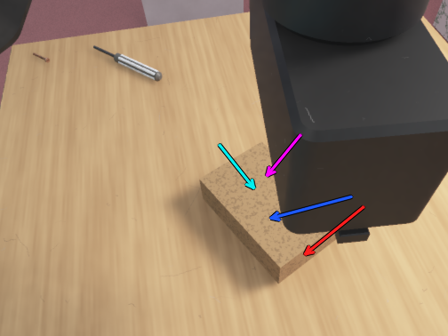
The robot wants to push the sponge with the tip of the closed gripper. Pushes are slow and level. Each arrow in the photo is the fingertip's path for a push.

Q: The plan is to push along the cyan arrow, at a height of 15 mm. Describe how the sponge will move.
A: It slides along with almost no turn.

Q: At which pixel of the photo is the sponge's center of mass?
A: (269, 207)

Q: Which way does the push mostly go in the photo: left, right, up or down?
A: down

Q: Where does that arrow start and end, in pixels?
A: From (219, 145) to (253, 187)
